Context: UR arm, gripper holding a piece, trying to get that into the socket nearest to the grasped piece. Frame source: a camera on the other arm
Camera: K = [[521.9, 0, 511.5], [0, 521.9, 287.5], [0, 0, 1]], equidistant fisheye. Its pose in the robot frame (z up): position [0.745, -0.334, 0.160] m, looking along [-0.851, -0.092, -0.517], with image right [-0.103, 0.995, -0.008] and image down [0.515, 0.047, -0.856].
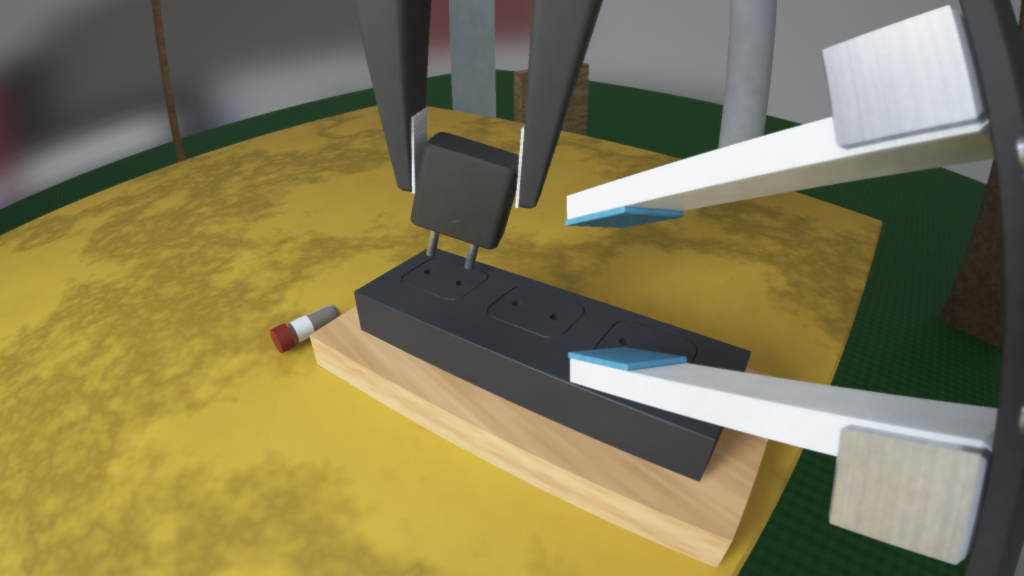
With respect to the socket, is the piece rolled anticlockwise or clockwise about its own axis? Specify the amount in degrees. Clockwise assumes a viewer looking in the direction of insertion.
22 deg anticlockwise
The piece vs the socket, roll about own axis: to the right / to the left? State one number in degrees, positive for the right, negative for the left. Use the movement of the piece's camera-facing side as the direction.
22
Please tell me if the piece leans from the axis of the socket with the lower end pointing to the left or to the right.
left
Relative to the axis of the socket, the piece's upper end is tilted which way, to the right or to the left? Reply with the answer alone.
right
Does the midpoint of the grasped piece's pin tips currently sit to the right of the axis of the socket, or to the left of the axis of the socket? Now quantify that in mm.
2.9 mm right
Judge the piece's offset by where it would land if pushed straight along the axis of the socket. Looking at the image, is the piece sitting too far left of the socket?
No
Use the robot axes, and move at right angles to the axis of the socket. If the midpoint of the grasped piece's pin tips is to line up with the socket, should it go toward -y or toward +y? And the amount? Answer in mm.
2.0 mm -y
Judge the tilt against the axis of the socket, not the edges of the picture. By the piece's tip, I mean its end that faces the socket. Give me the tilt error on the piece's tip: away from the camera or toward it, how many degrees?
Away from the camera, 7°
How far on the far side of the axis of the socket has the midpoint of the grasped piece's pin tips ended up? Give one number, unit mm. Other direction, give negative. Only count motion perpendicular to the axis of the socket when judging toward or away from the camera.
3.4
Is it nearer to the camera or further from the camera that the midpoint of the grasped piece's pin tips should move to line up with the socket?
nearer
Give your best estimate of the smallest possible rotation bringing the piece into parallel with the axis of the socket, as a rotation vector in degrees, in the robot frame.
[15, -3, 0]
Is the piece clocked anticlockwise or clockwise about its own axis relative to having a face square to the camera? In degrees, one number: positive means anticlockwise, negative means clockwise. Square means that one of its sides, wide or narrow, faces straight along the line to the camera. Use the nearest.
-11
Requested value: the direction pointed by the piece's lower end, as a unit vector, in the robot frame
[-0.05, -0.27, -0.96]
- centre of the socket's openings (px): (444, 277)
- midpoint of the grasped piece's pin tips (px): (449, 261)
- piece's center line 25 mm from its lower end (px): (460, 215)
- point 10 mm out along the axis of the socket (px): (443, 258)
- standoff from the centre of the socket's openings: 6.3 mm
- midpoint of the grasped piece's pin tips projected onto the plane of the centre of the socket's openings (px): (450, 273)
